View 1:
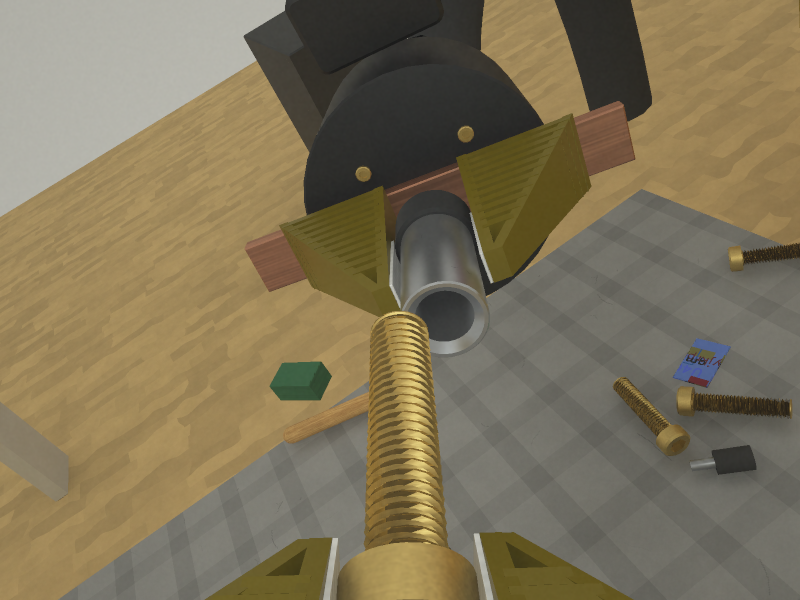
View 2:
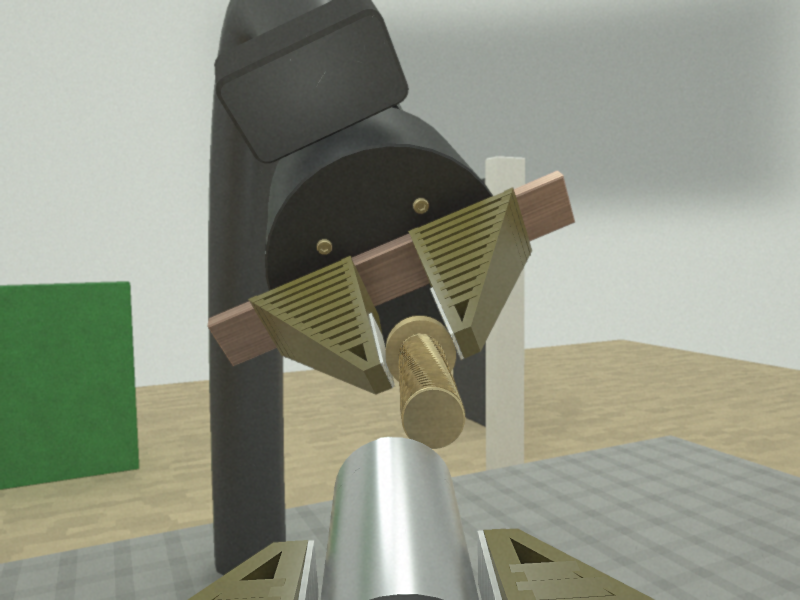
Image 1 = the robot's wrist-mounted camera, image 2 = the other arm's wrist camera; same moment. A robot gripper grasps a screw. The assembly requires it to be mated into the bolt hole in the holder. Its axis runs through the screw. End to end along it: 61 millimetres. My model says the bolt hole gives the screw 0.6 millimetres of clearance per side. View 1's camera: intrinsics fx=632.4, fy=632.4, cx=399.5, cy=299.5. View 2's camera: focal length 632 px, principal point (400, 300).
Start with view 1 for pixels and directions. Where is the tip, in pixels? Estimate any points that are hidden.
(399, 332)
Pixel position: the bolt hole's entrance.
(445, 321)
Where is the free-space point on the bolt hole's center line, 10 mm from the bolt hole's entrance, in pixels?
(448, 347)
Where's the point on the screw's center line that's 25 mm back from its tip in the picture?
(402, 426)
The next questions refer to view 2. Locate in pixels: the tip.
(433, 419)
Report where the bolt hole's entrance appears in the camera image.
(393, 490)
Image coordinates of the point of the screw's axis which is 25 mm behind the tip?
(426, 382)
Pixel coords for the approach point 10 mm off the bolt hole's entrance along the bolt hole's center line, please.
(392, 461)
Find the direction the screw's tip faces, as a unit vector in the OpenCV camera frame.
[0.01, 0.13, -0.99]
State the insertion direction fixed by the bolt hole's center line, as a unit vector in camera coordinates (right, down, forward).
[0.04, 0.24, -0.97]
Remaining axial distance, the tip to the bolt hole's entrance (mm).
11 mm
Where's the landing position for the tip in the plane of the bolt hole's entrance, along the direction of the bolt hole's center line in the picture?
(439, 447)
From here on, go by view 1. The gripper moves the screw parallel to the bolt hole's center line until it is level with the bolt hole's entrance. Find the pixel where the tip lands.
(399, 305)
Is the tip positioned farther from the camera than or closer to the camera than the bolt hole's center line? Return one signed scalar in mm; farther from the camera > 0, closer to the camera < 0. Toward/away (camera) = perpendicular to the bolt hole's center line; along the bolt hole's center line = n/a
-5
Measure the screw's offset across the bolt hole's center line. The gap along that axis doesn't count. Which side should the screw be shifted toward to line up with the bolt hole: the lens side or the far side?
the far side
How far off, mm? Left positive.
10 mm
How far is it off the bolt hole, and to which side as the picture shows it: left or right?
10 mm to the left
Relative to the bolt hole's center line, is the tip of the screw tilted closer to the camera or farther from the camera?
closer
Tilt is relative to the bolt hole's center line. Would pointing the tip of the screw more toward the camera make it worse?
Yes
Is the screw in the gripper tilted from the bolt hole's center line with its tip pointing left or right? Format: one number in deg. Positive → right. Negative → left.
-1
